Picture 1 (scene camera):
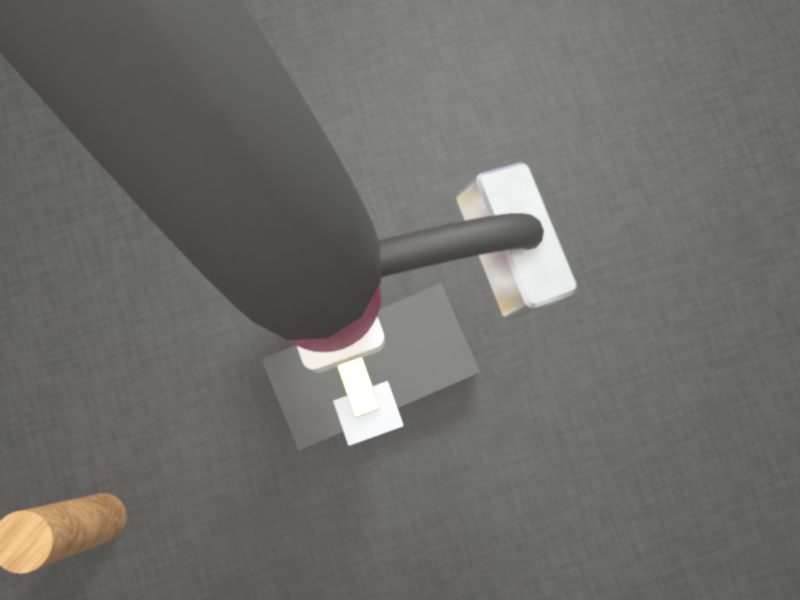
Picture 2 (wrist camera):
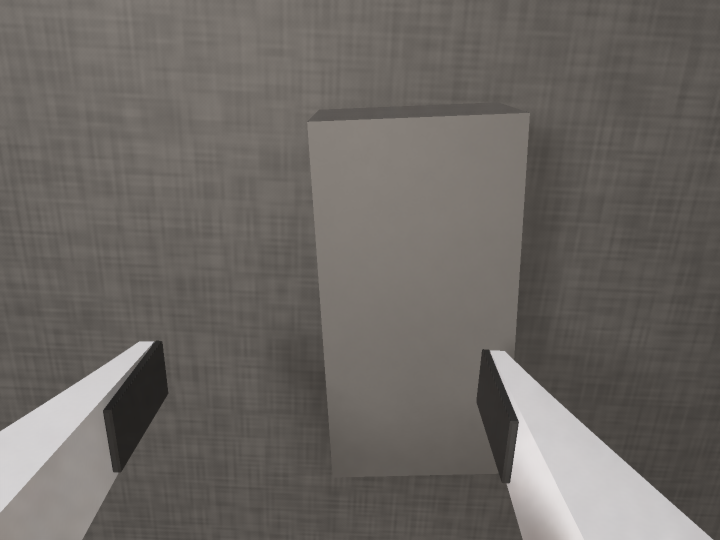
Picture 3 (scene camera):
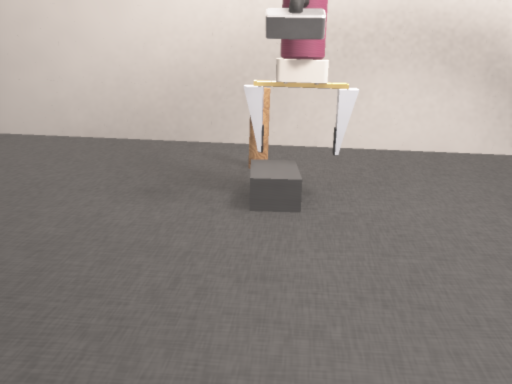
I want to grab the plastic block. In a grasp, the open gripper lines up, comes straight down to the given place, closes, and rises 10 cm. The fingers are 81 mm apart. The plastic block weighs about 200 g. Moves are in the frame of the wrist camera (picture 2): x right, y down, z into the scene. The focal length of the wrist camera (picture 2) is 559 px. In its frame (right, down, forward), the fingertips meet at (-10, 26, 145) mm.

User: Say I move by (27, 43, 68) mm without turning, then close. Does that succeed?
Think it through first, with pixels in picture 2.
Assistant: Open fingertips: (299, 449) and (512, 455)
Their height above the table: 6 mm
Way in: clear.
Between the pads: nothing. They close 6 mm to the side of it.
Answer: No
